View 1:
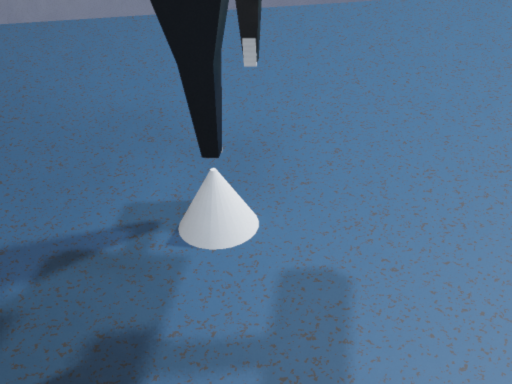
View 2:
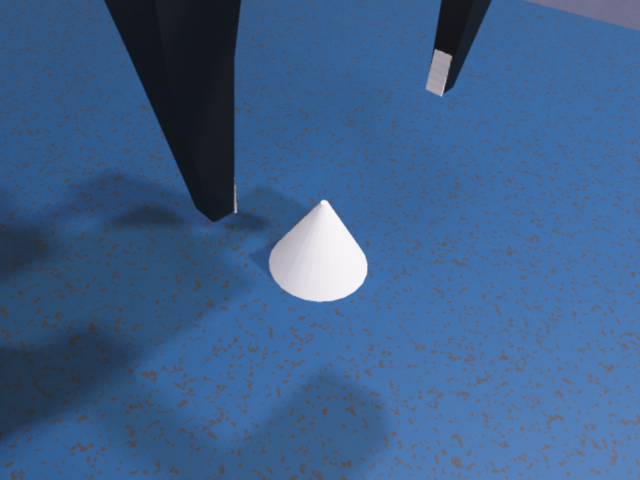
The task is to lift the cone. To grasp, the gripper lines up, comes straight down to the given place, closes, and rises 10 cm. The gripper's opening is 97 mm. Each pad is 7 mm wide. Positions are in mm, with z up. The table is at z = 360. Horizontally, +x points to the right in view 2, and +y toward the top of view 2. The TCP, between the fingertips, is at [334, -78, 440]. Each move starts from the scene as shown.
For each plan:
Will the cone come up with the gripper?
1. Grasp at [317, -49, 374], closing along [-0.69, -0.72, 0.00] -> No
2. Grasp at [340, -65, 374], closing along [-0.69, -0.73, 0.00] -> No
